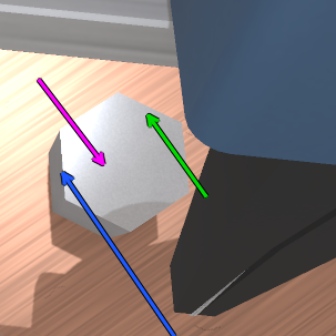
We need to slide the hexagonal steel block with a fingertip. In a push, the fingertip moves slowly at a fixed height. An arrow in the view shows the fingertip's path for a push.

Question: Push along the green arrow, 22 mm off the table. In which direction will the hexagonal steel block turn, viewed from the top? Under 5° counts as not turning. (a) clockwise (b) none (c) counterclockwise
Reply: c

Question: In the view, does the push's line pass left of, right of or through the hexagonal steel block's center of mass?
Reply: Right of it

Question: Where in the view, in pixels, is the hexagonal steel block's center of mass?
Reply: [112, 170]

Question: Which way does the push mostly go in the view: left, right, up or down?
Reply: up
